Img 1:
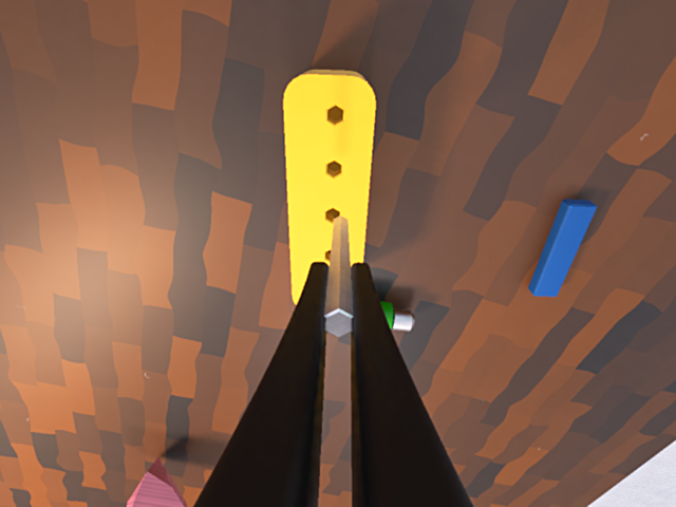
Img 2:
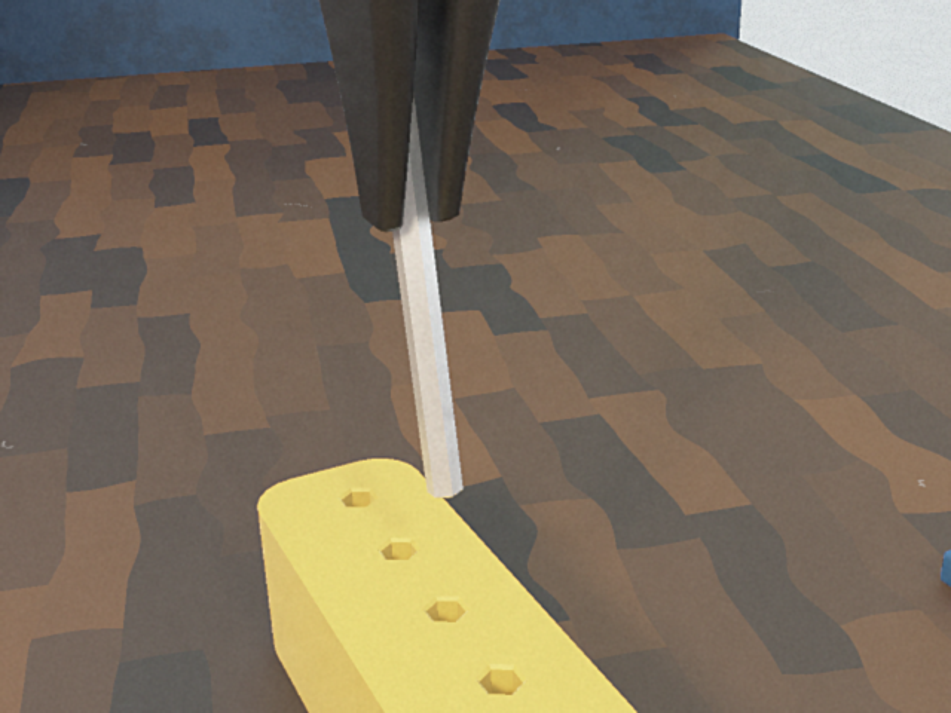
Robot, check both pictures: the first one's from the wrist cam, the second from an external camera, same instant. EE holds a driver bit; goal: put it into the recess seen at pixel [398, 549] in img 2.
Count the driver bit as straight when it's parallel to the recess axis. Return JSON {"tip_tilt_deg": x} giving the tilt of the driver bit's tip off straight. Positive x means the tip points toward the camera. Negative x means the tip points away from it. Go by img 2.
{"tip_tilt_deg": 9.9}

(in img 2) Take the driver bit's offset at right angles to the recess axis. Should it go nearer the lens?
No

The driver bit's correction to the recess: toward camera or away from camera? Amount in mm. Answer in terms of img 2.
Away from camera, 11.9 mm.

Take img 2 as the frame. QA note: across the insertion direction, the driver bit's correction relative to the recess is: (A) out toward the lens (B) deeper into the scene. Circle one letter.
B

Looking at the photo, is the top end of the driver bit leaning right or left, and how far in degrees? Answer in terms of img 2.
Left, 4.4°

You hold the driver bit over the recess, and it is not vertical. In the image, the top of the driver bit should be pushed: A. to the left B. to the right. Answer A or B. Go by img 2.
B

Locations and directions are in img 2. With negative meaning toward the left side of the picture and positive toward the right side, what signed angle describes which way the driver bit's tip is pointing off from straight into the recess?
+4.4°

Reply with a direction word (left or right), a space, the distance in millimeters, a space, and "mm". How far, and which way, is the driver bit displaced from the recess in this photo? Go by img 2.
right 8.5 mm

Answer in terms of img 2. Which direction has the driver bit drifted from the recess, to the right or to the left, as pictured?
It has drifted to the right.
